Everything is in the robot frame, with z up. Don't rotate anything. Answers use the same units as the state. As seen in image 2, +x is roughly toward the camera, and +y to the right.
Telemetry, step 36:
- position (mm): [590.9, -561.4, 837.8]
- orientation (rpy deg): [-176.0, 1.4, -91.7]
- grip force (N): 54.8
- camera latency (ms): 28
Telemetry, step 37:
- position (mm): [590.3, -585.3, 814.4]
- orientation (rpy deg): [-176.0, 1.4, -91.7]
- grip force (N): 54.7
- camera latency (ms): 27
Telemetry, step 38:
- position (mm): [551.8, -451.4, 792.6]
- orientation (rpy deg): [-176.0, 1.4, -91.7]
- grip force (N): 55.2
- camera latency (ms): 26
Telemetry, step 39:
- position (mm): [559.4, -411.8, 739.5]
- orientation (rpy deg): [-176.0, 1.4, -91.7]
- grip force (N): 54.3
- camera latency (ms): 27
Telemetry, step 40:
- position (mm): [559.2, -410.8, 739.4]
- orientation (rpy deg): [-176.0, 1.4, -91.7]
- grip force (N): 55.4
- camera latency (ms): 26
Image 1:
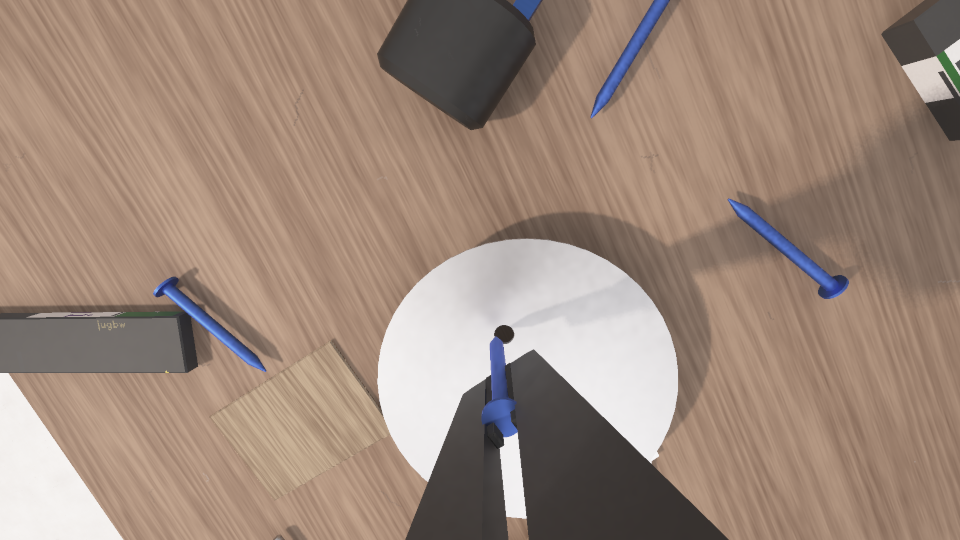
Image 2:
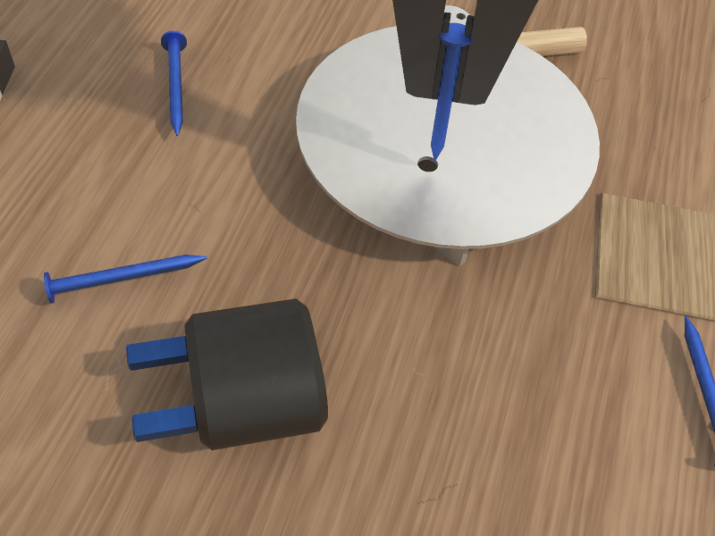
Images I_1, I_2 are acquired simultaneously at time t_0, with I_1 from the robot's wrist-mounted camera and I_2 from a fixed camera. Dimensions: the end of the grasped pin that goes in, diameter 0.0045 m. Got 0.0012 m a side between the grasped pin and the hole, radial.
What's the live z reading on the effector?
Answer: 739.4
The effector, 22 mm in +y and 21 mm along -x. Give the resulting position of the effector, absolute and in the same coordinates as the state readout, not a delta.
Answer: [538.2, -388.8, 739.4]
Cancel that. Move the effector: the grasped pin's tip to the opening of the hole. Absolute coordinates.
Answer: [557.0, -412.7, 734.7]
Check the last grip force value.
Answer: 55.4 N
